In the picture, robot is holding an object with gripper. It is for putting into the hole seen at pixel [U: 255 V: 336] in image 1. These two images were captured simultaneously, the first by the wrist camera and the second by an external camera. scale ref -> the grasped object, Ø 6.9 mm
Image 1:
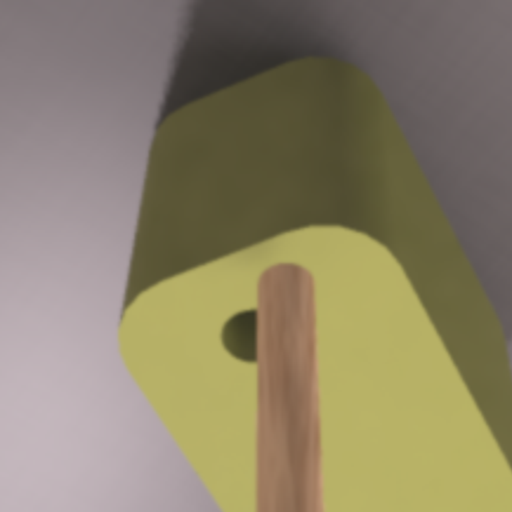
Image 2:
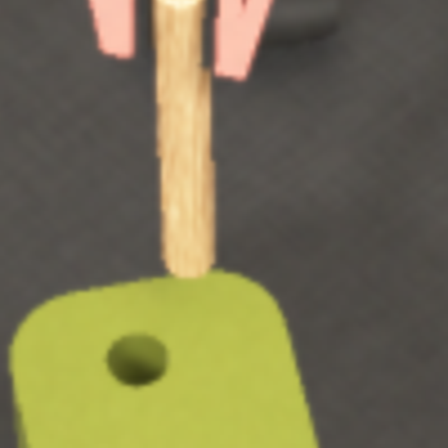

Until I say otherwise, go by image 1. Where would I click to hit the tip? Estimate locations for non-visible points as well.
(286, 282)

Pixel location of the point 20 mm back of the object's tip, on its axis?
(288, 407)

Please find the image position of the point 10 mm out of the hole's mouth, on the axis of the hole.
(252, 388)

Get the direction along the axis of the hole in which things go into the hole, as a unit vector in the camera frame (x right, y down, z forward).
[0.00, -0.45, 0.89]

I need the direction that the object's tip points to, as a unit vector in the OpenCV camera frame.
[-0.02, -0.53, 0.85]

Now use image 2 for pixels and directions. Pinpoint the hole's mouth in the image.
(137, 359)

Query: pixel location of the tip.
(189, 258)

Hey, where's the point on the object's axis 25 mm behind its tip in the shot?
(186, 170)

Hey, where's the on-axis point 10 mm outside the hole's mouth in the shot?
(136, 320)

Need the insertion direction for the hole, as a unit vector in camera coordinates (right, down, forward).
[0.02, 0.55, 0.84]

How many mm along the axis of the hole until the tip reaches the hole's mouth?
6.9 mm

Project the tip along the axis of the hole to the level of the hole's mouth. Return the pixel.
(189, 285)

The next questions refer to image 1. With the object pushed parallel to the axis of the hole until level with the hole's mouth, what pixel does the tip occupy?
(286, 248)

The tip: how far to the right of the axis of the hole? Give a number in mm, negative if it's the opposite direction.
3.7

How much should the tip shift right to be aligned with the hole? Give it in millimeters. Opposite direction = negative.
-3.7

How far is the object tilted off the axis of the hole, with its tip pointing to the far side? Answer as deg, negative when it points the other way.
-5

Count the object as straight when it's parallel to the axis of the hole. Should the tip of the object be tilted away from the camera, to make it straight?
Yes

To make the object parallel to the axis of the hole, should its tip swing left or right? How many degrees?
1 degree right

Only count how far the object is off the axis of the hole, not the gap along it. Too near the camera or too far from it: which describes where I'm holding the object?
Too near the camera.

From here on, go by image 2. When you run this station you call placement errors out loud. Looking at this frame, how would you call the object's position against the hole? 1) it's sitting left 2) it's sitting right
2

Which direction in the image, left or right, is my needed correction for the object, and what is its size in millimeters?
Left, 7.5 mm
